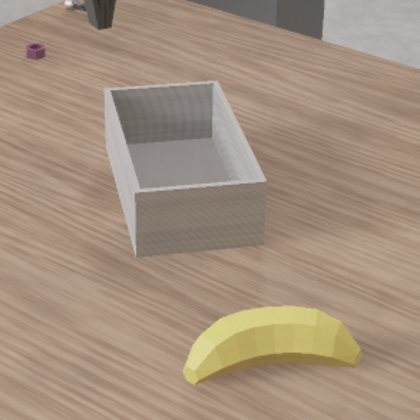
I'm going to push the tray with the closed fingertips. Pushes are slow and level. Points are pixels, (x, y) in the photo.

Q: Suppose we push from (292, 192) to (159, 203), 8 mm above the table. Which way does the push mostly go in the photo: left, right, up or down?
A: left

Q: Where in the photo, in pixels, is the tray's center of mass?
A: (179, 170)

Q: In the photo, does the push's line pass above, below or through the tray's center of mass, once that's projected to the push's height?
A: Below it

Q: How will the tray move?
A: It slides, and turns clockwise by about 40° (seen from above).
